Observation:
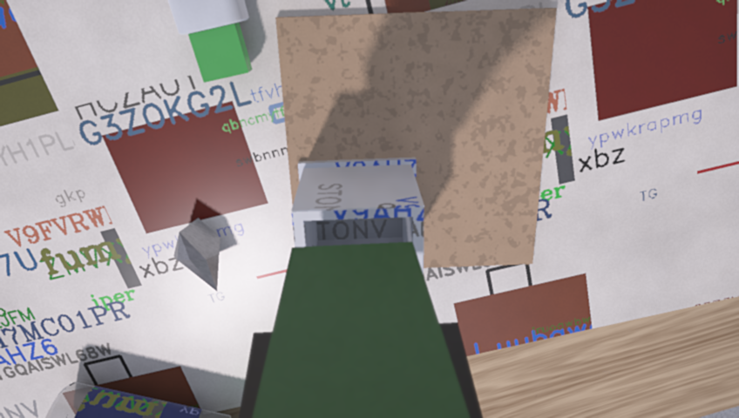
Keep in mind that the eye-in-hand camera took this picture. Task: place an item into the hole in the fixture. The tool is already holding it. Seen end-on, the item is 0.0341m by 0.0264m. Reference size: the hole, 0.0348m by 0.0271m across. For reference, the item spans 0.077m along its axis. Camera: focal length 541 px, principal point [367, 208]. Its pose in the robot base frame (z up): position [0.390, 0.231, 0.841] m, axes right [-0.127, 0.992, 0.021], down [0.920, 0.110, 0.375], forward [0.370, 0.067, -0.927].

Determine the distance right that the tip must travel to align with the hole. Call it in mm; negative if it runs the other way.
+1.7
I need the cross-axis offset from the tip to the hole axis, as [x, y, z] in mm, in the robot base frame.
[0.8, 1.9, 0.0]
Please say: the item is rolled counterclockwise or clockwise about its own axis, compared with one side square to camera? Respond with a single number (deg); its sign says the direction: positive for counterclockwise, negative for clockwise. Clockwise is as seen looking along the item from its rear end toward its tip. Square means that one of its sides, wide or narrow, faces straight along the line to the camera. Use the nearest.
0
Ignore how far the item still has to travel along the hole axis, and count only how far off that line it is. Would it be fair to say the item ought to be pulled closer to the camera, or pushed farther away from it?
pushed
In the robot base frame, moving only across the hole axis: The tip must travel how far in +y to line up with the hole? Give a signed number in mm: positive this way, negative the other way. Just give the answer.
+1.9
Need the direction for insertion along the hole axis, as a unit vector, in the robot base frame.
[0.00, 0.00, -1.00]
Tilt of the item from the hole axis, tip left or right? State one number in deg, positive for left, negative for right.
+1
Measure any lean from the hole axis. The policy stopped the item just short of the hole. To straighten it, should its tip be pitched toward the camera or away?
Its tip should be pitched toward the camera.
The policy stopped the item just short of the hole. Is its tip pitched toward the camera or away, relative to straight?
Its tip is pitched away from the camera.
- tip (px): [354, 286]
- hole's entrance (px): [359, 256]
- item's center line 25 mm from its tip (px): [356, 332]
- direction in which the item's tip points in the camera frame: [-0.04, -0.32, 0.95]
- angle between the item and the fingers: 14°
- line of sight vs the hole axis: 27°
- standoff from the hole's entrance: 20.8 mm
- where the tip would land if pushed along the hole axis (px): [354, 254]
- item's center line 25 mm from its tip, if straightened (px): [354, 338]
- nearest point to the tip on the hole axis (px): [360, 289]
